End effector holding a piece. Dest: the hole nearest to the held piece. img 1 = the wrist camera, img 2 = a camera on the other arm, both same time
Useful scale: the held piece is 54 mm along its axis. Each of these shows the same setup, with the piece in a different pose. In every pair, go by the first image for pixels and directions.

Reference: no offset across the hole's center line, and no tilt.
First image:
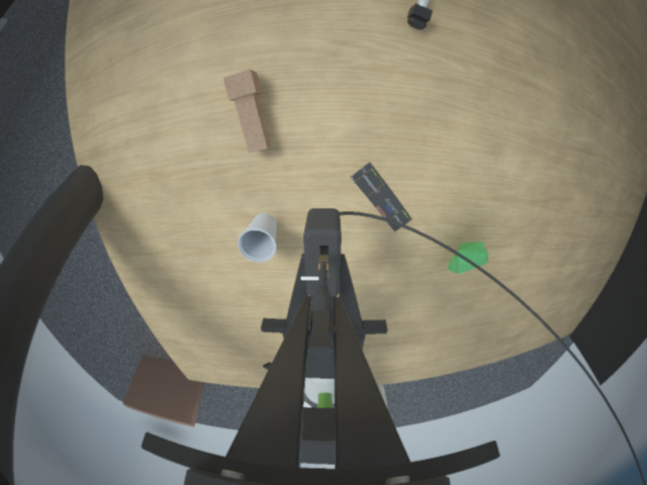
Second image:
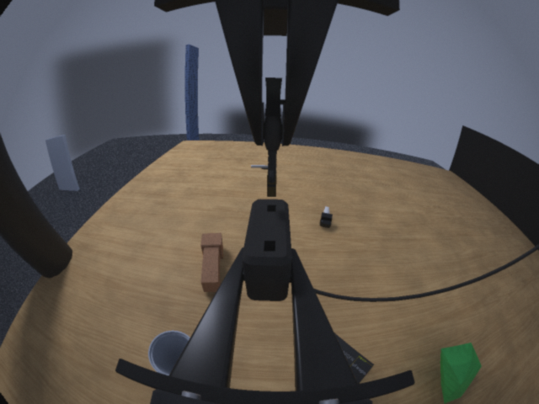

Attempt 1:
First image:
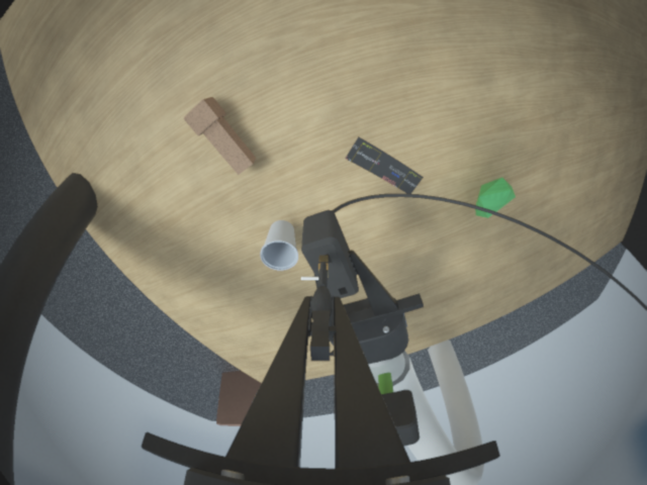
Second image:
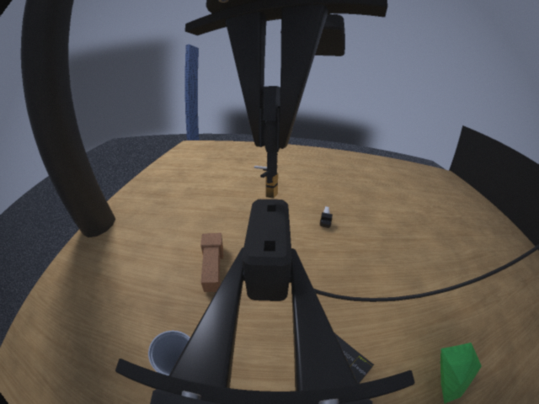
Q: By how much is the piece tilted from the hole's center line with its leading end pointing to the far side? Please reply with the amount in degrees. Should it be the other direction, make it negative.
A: 7

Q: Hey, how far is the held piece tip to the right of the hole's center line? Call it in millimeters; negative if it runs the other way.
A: -1.4

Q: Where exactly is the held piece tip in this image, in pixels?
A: [323, 259]

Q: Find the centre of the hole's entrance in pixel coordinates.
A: [326, 259]

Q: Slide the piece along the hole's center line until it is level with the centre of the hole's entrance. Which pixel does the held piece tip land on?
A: [323, 253]

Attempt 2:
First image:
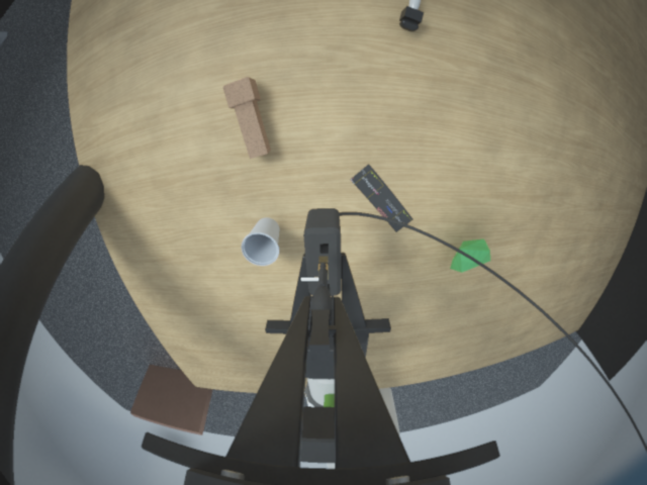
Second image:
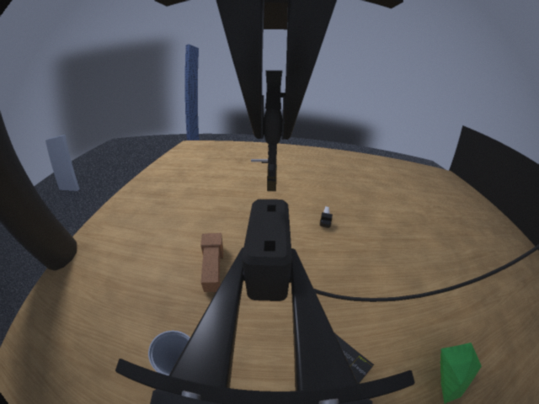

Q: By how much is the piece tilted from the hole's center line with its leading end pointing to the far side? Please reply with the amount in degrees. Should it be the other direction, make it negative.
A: 0

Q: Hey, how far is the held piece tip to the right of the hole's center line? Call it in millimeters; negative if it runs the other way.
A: 0.0

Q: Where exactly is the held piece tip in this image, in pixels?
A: [323, 260]

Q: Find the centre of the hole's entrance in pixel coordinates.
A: [324, 248]

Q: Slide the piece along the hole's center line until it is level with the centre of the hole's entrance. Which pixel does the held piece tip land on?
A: [324, 248]
